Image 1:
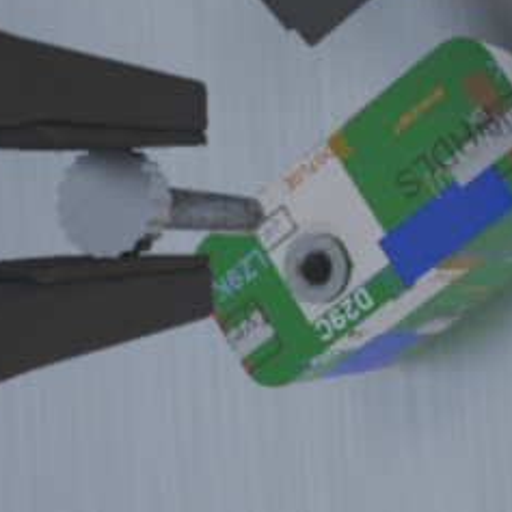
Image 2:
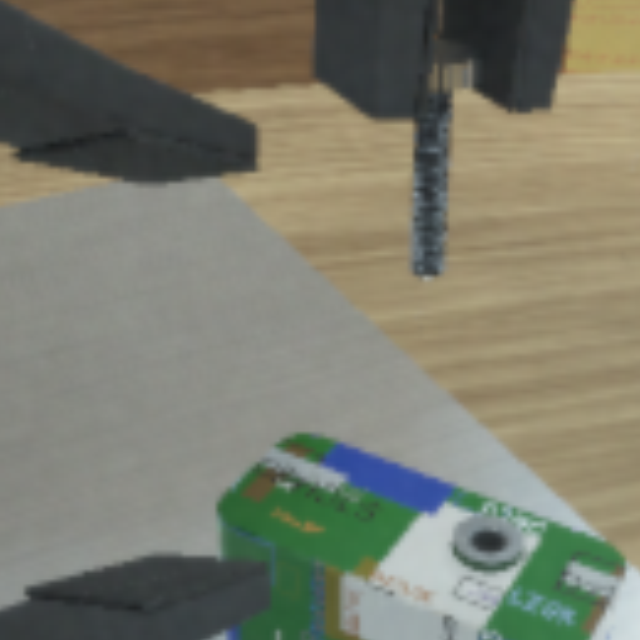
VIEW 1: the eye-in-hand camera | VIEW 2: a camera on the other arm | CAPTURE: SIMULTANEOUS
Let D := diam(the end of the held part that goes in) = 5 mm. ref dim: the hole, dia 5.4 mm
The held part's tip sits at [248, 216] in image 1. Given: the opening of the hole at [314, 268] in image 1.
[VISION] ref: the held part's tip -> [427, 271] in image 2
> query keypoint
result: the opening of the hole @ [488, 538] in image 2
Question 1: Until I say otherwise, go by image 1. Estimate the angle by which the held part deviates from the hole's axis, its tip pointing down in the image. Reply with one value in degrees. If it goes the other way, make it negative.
1
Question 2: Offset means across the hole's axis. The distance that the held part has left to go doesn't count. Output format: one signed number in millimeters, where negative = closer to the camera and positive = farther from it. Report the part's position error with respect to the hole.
-12.8
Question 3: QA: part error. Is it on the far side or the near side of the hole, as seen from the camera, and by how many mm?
Near side, 12.8 mm
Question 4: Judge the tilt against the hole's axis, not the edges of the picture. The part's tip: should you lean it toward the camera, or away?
toward
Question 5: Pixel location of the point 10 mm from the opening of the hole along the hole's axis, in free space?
[281, 268]
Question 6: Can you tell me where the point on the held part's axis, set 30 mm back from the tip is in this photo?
[110, 202]
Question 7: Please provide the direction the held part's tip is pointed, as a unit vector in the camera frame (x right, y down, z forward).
[0.33, 0.04, 0.94]
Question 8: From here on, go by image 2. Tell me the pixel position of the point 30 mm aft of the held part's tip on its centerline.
[435, 59]
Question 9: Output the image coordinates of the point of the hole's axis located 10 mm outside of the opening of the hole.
[495, 487]
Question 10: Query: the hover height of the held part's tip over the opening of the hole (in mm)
40.8 mm
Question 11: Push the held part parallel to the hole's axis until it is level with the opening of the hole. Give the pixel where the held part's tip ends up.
[409, 499]
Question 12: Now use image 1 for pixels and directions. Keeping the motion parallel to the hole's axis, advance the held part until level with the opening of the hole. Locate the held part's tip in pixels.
[389, 223]
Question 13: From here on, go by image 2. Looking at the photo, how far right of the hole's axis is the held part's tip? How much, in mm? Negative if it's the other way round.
-12.8
